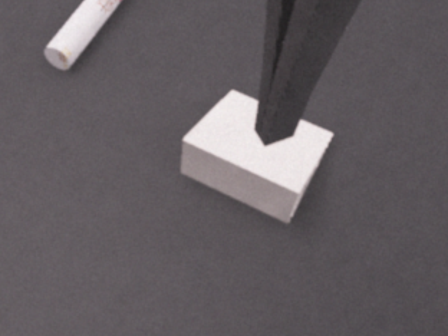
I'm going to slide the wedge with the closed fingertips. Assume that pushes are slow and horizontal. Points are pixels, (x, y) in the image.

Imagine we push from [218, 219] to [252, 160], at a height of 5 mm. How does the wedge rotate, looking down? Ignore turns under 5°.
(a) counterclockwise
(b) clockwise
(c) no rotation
c
